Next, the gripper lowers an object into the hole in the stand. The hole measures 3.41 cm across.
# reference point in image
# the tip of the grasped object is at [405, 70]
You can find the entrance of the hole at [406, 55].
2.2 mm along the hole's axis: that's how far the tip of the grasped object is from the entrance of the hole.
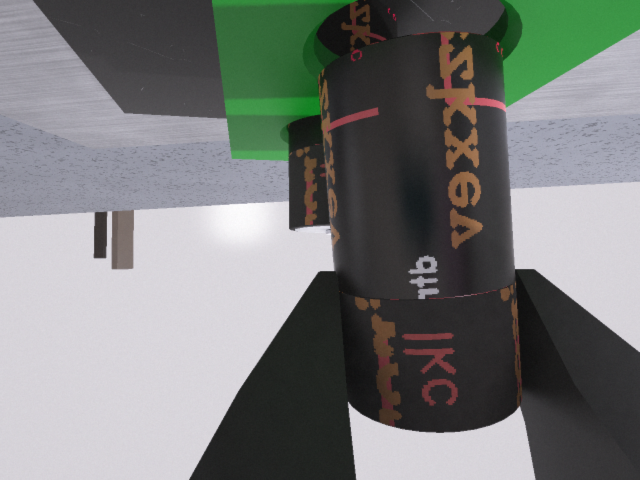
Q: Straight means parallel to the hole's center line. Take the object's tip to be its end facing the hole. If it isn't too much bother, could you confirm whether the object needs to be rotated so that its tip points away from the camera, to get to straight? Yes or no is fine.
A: Yes
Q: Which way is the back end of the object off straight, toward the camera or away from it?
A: Away from the camera, by 7.3°.
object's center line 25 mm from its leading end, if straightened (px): [408, 203]
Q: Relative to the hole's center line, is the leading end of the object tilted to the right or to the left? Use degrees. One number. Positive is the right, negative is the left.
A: -2.9
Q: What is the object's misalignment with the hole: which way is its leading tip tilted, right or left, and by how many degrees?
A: Left, 2.9 degrees
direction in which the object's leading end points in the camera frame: [-0.09, -0.99, -0.06]
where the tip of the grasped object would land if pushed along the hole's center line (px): [405, 59]
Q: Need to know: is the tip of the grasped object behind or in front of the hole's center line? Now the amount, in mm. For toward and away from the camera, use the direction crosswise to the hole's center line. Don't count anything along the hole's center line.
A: behind, 1.3 mm
